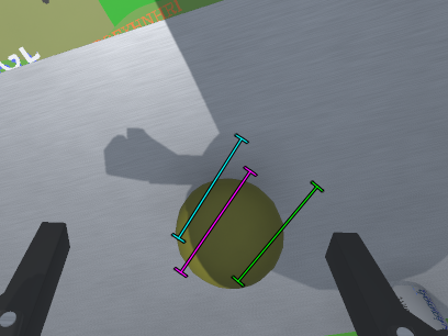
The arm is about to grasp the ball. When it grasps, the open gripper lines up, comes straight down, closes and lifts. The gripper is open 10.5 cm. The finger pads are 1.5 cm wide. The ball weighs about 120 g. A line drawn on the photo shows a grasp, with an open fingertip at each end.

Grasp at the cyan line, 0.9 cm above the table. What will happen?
It's held firmly, and lifts cleanly.
